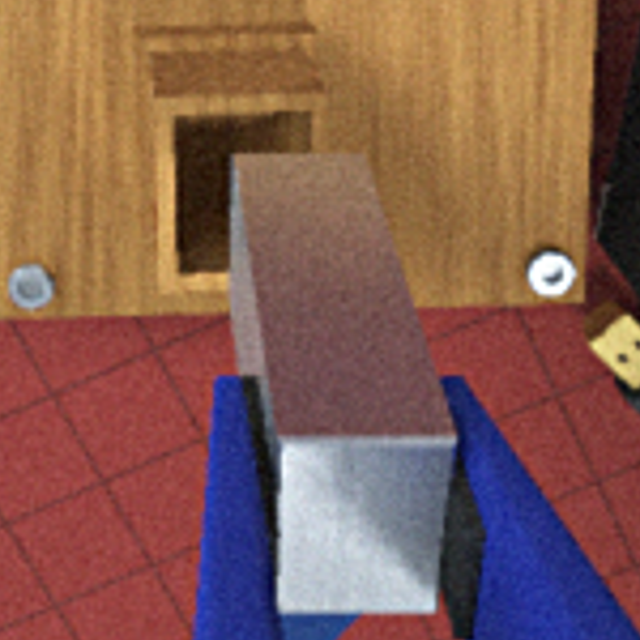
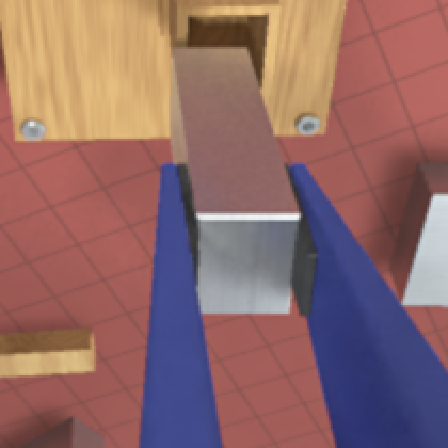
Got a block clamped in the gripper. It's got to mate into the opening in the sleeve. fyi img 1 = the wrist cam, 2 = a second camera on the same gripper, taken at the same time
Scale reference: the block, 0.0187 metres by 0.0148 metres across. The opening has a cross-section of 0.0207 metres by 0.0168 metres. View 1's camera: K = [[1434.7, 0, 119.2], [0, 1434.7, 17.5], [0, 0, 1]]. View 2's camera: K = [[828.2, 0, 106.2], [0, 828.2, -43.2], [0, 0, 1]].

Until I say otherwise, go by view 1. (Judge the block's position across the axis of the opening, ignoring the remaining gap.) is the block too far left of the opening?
no

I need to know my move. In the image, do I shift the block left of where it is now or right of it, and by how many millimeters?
Left of it, 4.9 mm

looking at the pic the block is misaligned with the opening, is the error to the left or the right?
to the right

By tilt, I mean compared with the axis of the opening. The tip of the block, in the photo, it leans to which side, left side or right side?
right

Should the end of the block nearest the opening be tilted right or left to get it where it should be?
left

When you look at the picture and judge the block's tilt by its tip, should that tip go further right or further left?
The tip should go further left.

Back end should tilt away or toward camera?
toward
